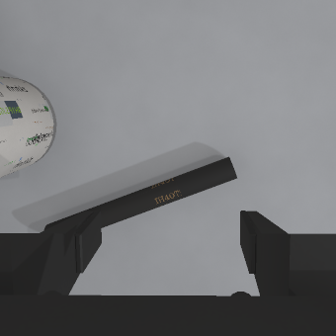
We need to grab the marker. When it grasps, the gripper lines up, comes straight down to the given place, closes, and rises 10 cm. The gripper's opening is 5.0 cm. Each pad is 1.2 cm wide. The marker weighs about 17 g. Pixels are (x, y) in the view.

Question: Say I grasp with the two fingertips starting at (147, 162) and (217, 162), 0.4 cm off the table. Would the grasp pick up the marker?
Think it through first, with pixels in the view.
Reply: Way in: a finger hits the marker at (221, 174).
Answer: No
